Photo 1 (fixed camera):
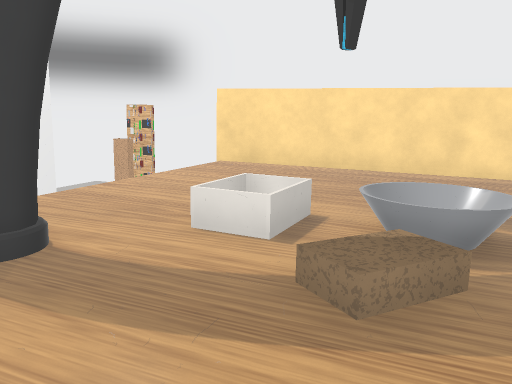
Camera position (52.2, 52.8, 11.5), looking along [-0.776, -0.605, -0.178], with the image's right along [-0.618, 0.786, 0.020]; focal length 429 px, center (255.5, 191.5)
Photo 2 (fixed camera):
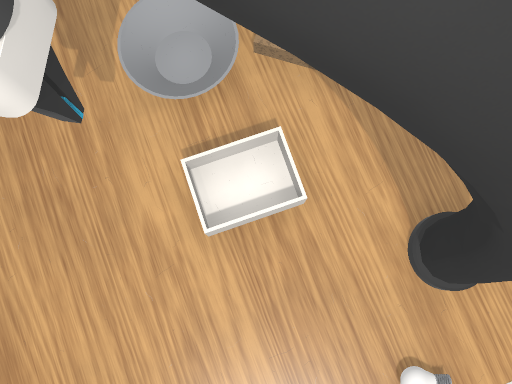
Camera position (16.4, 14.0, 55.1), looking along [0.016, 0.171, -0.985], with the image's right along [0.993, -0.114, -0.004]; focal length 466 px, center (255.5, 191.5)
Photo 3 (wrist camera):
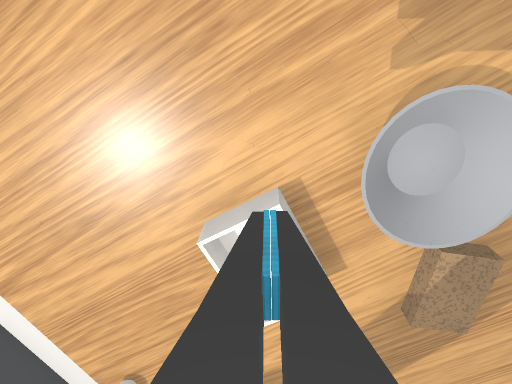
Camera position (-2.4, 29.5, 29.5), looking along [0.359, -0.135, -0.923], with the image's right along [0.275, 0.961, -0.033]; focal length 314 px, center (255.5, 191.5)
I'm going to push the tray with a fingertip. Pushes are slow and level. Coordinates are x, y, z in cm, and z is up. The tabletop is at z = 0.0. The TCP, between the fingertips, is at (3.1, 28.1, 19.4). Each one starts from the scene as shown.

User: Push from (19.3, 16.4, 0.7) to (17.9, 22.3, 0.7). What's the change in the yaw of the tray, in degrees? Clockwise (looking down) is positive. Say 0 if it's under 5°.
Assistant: -10

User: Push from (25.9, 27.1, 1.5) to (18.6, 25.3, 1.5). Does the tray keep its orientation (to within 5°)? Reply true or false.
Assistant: true

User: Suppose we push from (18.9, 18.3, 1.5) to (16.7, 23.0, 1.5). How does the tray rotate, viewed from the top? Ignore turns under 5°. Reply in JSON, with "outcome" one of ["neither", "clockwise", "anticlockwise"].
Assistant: {"outcome": "neither"}

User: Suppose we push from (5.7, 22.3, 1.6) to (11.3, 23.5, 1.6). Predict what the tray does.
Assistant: It slides along with almost no turn.

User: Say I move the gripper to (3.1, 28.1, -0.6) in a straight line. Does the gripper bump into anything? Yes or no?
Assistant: Yes

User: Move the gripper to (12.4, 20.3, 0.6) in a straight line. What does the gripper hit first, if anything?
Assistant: The tray

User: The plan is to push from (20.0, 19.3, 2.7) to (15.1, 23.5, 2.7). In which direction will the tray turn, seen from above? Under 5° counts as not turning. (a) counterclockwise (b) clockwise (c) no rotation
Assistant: b

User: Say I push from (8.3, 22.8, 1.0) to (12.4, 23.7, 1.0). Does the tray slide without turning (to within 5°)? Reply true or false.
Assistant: true
